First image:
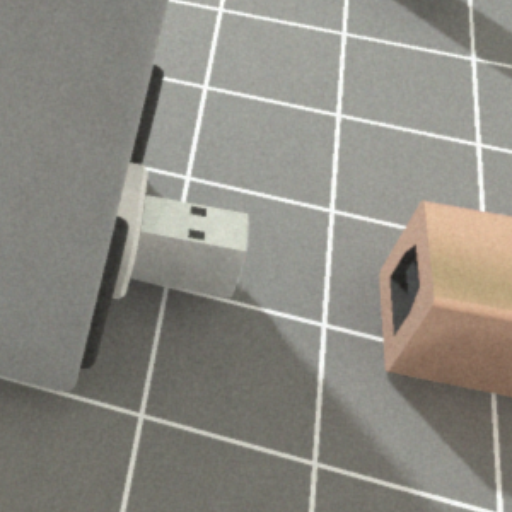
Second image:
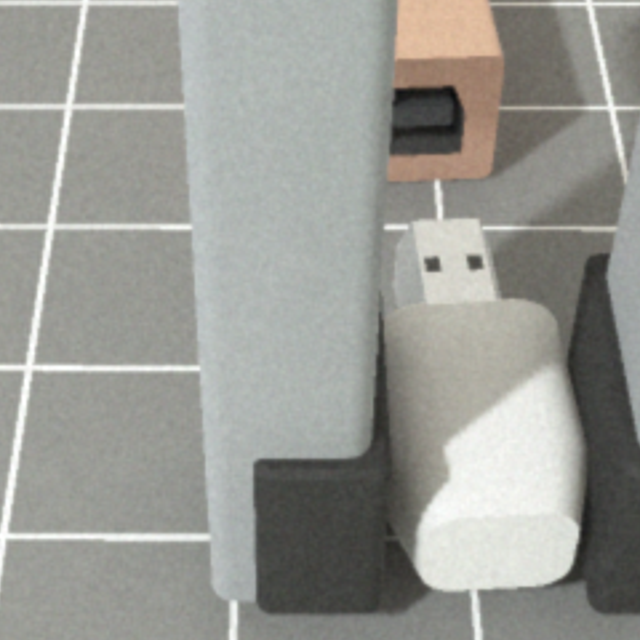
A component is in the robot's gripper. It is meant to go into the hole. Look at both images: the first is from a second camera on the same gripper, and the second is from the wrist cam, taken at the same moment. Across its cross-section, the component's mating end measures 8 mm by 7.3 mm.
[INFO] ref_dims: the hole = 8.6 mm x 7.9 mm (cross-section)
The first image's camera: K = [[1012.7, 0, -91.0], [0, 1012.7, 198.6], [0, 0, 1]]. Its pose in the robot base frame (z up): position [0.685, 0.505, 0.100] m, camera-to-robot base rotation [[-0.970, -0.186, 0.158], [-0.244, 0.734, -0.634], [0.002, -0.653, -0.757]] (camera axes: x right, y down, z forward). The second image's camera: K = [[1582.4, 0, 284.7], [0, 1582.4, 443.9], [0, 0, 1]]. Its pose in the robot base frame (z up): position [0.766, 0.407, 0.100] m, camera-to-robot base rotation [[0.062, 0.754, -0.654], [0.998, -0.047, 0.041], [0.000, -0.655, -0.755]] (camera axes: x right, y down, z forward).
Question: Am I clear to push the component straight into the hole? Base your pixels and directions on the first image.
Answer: Yes. It's lined up and straight, so slide it straight in.
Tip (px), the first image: [240, 252]
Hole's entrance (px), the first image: [404, 286]
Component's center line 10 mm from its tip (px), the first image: [153, 235]
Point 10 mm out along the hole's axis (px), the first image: [312, 268]
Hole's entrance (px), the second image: [419, 121]
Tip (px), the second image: [441, 249]
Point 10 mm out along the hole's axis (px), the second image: [432, 191]
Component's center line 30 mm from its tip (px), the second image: [493, 523]
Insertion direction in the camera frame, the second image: [-0.06, -0.75, 0.65]
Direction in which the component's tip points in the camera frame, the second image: [-0.06, -0.75, 0.65]
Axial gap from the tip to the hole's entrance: 18.0 mm
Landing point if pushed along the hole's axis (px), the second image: [417, 120]
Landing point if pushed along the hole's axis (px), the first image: [405, 283]
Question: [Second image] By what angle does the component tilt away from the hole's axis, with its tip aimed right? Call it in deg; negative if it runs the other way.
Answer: 0.0
